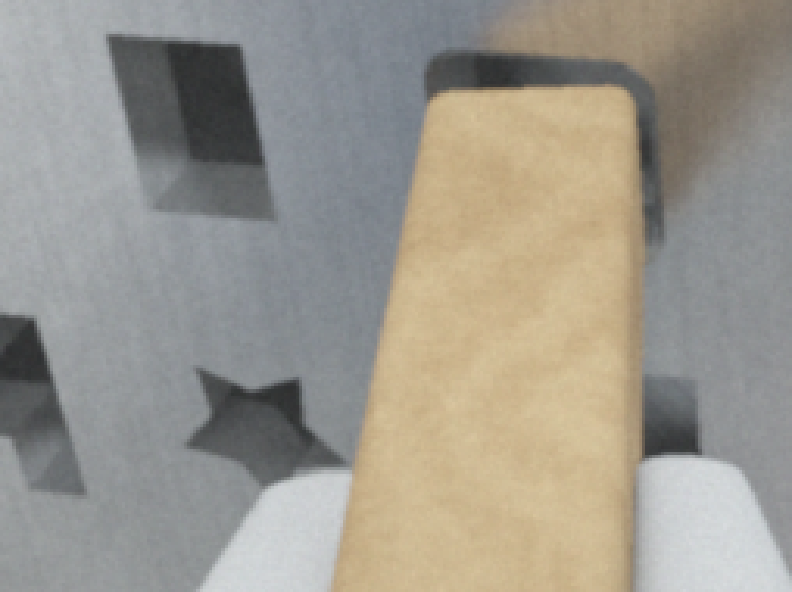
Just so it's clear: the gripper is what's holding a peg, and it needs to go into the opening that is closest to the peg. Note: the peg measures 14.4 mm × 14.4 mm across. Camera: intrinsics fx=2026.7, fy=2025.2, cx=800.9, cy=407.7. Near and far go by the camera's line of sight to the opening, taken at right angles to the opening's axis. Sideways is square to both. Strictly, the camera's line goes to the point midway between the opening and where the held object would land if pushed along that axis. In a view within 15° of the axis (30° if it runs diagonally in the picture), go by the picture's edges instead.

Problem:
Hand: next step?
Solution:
Swing the peg's tail end 11.8° left and 8.4° farther from the camera, pivoting on its tip. Then push it straight in.

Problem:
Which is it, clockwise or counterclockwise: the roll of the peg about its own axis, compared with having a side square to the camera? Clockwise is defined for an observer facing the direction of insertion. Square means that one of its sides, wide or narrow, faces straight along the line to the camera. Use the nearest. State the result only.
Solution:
Counterclockwise
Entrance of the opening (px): (546, 161)
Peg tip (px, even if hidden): (539, 176)
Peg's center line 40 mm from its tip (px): (502, 535)
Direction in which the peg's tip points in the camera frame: [-0.05, -0.59, 0.81]
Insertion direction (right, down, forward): [0.20, -0.59, 0.78]
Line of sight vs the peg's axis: 29.6°
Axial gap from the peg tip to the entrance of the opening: 1.9 mm
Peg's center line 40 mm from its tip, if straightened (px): (324, 538)
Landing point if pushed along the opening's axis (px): (546, 163)
